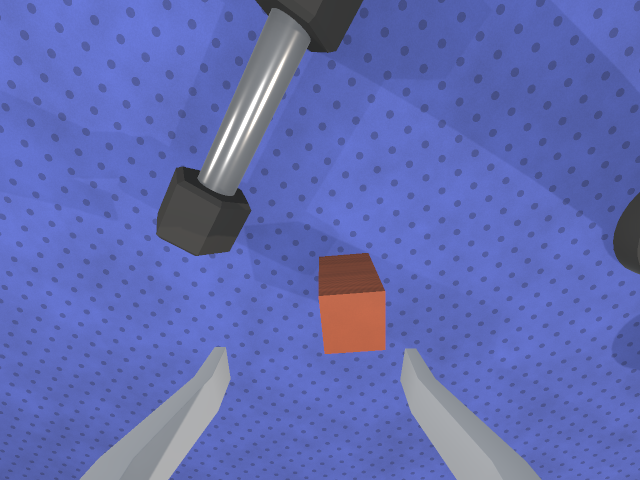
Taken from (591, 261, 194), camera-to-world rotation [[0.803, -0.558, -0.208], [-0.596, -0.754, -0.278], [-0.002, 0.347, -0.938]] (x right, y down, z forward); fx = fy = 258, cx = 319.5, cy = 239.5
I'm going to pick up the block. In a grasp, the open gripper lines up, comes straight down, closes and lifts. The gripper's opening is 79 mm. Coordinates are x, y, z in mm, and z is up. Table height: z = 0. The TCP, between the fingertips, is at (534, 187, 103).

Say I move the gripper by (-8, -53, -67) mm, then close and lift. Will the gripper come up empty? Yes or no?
Yes

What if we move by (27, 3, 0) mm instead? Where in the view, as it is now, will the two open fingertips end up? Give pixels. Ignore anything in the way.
(268, 330) and (453, 331)

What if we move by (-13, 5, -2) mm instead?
(200, 366) and (370, 367)
